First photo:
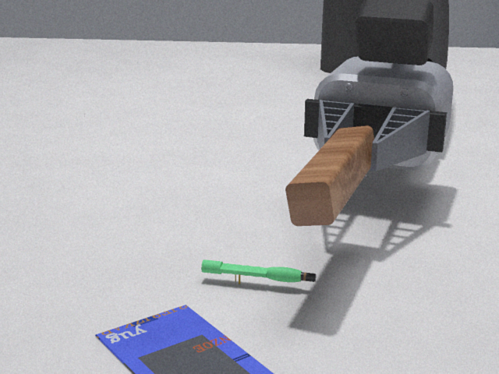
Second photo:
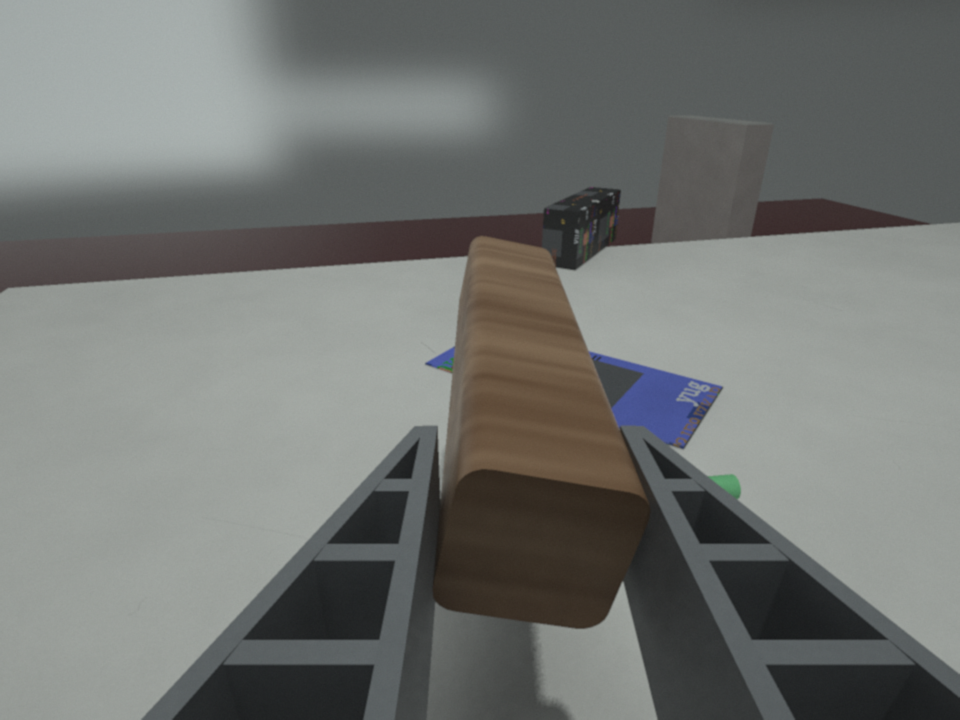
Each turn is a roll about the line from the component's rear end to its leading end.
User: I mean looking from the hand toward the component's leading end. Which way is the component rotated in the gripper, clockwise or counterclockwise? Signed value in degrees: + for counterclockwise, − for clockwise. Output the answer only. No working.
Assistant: -11.5
